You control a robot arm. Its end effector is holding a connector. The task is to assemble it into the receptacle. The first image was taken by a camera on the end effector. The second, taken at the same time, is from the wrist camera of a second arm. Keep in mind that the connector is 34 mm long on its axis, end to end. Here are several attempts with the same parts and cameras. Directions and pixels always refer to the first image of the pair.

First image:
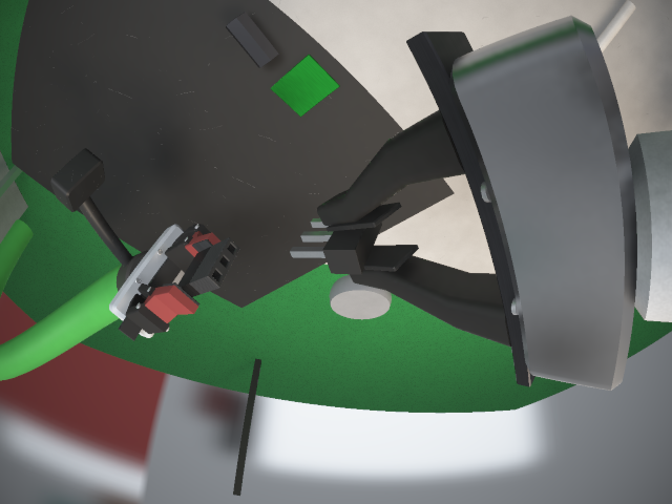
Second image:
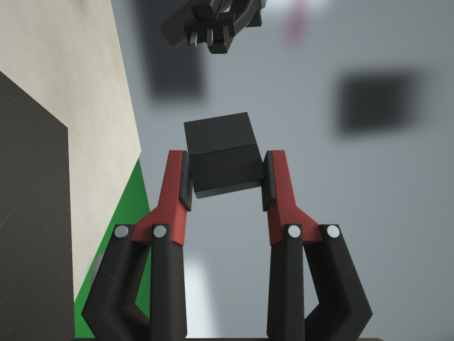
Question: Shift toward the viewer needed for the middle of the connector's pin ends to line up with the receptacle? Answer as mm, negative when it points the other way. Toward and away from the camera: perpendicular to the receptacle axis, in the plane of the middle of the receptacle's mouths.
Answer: -7.3

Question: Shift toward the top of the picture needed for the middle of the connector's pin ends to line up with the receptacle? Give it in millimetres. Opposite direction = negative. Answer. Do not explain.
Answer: 3.5

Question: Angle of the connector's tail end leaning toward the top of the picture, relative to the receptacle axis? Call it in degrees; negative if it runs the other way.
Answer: -17

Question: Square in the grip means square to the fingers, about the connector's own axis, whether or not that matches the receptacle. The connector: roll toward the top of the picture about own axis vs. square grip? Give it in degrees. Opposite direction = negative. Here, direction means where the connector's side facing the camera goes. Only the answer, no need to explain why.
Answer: -10

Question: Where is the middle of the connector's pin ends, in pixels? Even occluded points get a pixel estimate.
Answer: x=303, y=236

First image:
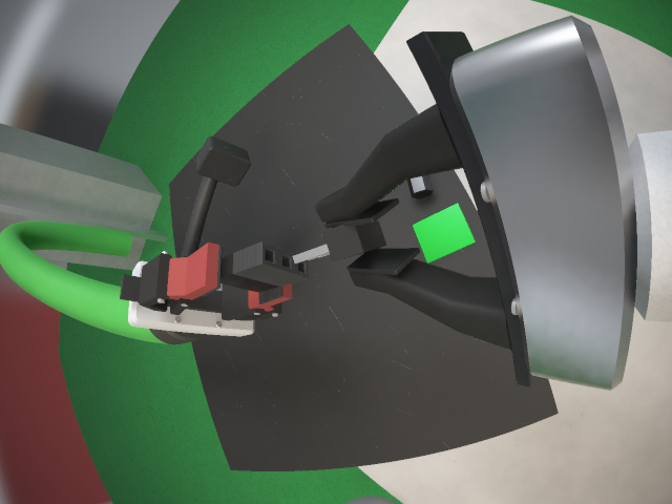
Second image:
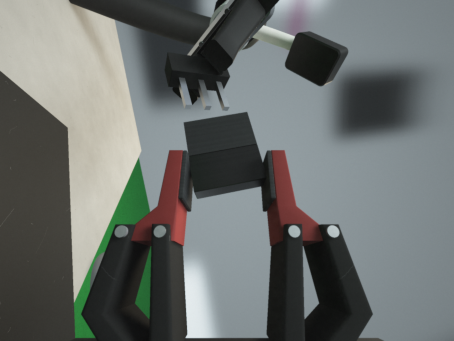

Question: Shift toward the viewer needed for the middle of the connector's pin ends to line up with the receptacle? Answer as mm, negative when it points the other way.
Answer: 2.5

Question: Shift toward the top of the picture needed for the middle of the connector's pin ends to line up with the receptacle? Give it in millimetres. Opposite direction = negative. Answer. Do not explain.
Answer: 1.1

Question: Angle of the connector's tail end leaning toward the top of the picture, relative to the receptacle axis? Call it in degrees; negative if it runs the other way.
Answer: 1

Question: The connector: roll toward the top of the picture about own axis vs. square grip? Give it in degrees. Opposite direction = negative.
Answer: 22

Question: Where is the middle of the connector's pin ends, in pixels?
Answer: x=308, y=256

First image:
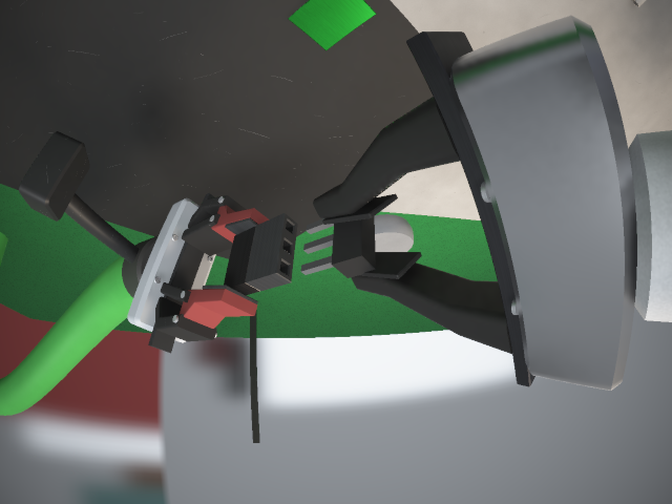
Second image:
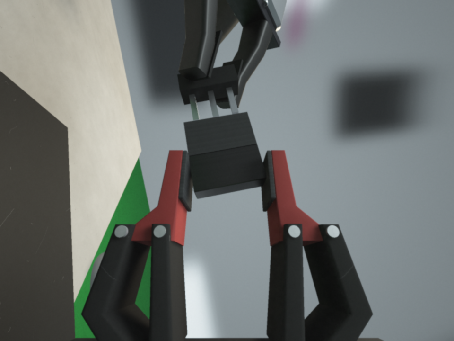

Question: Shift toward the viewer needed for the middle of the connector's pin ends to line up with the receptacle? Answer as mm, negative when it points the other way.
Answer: 3.1

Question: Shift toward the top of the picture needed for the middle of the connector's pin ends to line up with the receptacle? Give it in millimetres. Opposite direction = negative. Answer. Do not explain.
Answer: 4.3

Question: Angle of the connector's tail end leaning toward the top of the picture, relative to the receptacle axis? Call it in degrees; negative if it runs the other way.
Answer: 0

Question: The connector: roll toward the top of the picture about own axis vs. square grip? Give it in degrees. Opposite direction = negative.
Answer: -31

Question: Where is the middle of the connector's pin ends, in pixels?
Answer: x=306, y=249

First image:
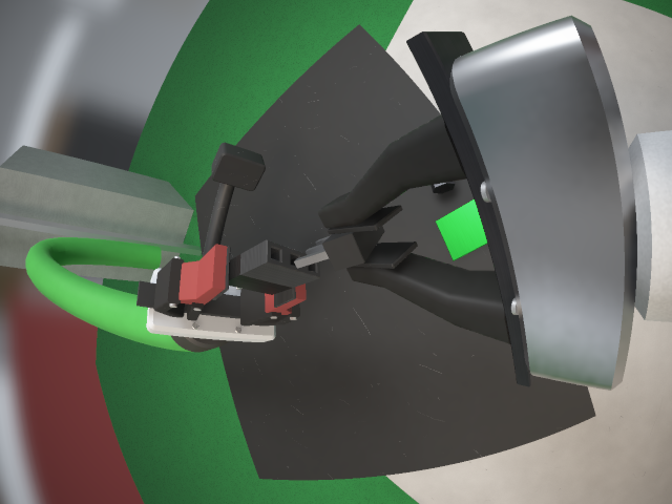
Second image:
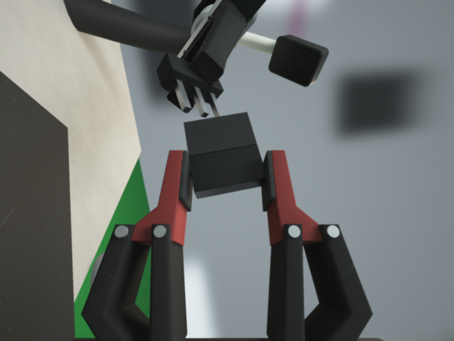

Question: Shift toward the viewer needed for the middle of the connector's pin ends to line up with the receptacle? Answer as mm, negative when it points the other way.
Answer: 6.7

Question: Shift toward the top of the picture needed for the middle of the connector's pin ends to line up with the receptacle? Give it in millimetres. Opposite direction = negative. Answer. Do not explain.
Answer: -0.5

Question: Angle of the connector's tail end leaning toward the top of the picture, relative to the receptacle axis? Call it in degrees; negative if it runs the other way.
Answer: -4

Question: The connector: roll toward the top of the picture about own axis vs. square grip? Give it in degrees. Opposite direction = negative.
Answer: 5

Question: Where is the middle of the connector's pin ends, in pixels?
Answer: x=308, y=253

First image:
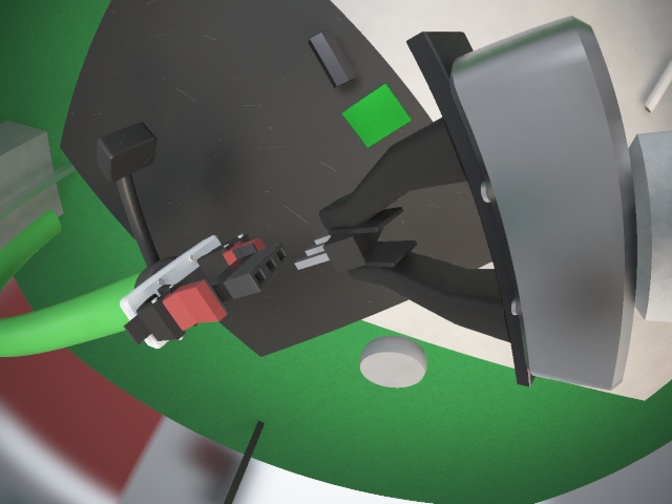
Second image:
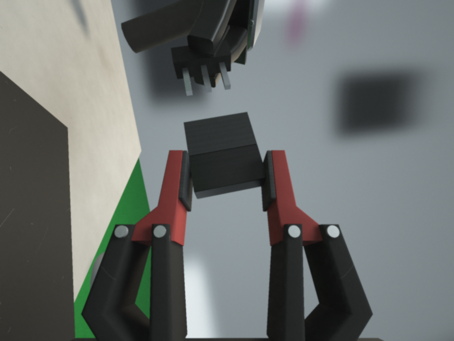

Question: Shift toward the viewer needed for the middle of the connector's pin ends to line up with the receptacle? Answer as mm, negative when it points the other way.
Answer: 0.0

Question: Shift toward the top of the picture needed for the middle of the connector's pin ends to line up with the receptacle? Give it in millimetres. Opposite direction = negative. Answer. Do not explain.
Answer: 0.0

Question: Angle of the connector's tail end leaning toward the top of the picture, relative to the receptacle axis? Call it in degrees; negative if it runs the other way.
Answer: 0

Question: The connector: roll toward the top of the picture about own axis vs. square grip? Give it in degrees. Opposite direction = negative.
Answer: 0

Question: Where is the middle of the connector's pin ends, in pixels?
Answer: x=308, y=252

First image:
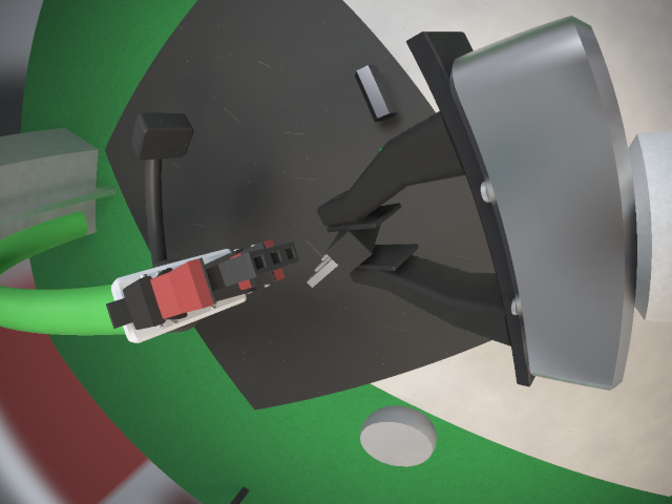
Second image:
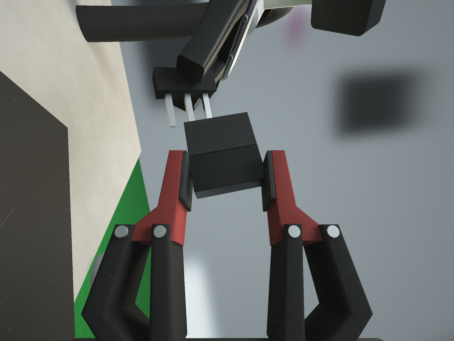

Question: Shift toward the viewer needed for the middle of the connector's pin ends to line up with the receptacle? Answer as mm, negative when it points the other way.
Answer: 14.5

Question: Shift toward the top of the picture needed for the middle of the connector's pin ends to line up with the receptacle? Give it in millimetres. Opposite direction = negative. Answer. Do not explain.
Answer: 12.5

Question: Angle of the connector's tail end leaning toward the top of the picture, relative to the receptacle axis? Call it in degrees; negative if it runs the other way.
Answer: 22

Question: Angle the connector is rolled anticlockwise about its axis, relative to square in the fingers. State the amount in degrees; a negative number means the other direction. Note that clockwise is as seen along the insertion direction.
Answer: -1

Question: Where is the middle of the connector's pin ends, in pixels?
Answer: x=318, y=271
